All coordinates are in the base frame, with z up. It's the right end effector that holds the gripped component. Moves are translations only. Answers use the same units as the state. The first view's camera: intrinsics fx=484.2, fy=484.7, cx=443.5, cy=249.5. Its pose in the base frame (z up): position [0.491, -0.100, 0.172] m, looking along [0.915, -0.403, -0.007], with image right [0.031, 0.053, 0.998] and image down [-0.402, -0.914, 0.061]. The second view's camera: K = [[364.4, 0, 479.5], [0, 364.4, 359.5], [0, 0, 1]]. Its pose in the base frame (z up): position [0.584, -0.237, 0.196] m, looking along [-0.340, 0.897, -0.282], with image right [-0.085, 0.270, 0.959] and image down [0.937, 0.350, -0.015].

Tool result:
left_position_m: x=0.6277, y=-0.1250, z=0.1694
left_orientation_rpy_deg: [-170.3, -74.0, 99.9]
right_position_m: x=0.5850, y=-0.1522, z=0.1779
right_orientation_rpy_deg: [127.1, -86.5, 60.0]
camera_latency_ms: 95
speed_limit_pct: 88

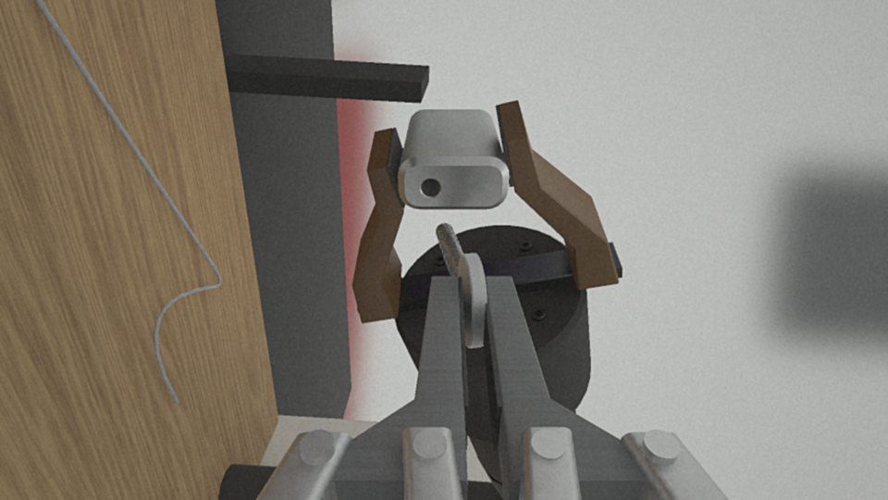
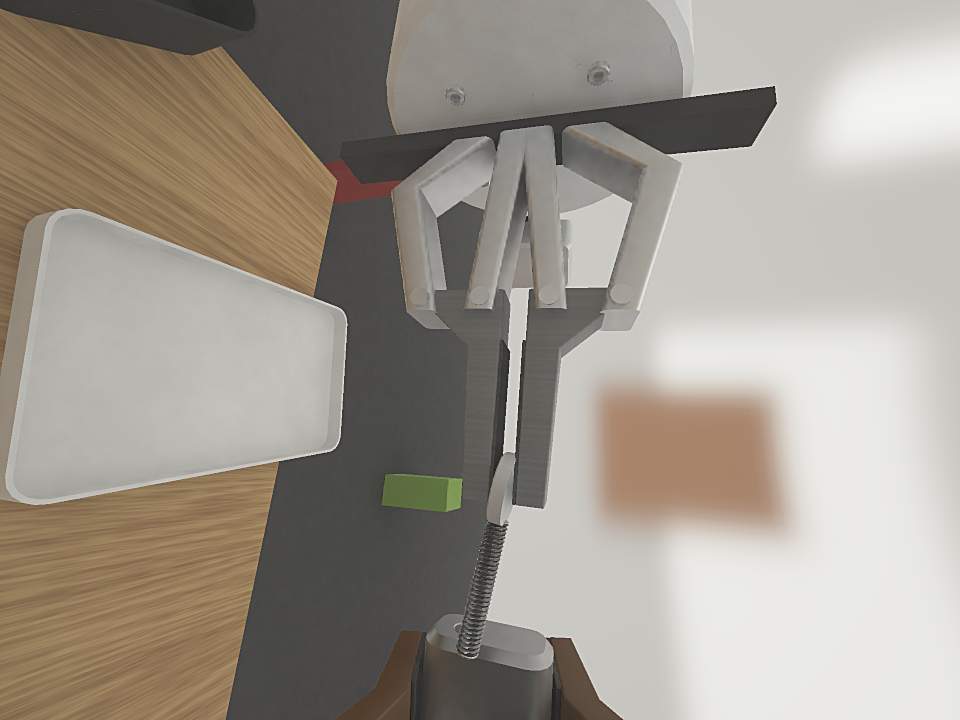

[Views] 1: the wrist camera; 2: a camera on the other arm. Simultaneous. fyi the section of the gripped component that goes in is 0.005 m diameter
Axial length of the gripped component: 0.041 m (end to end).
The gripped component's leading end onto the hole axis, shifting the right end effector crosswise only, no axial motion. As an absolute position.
x=0.5834, y=-0.1405, z=0.1738
